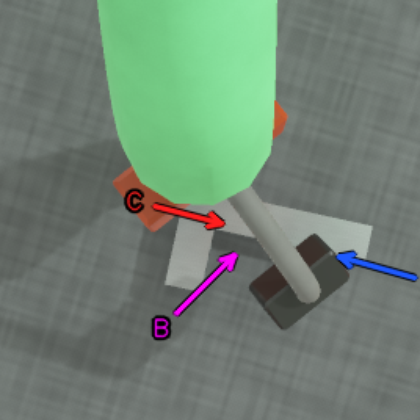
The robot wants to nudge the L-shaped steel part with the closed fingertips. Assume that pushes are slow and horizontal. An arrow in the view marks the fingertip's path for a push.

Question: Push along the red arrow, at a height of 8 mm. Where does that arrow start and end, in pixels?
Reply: From [155, 206] to [221, 223]

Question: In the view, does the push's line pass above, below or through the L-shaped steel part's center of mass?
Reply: Through it

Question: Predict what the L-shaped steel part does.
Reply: It slides along with almost no turn.
